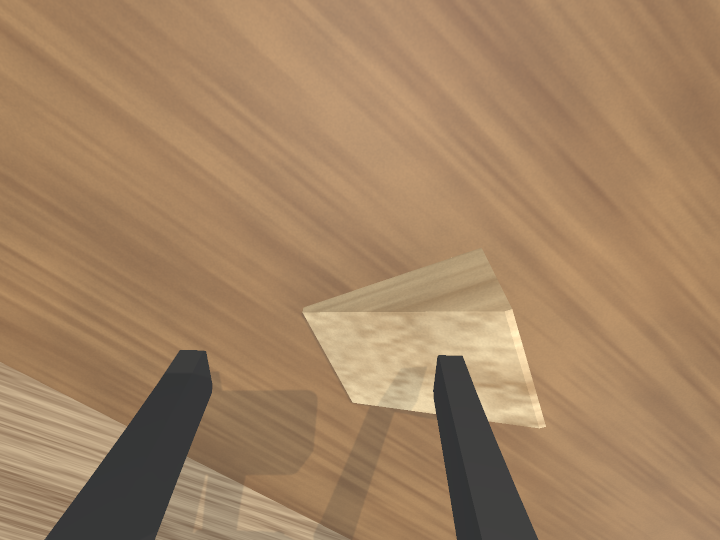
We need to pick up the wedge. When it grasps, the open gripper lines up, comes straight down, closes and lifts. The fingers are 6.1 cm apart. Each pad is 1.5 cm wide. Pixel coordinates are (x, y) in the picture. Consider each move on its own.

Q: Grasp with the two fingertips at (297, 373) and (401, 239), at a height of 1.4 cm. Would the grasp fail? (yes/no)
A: yes

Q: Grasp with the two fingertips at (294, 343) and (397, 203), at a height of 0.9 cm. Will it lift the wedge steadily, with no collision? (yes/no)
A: no

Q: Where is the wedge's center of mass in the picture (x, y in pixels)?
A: (439, 343)
